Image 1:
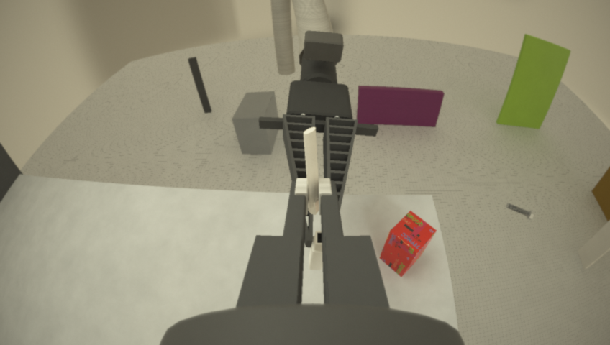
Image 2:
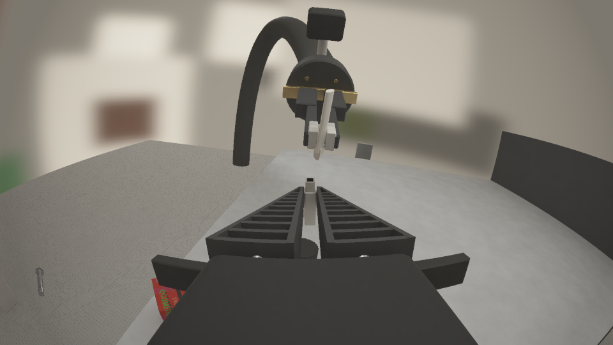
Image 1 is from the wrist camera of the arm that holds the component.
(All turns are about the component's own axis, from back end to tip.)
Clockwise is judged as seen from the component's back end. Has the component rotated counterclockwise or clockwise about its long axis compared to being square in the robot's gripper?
Clockwise
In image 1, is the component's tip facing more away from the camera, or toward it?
Away
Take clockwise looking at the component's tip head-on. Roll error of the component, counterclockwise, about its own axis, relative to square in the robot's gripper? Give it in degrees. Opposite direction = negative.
25.1
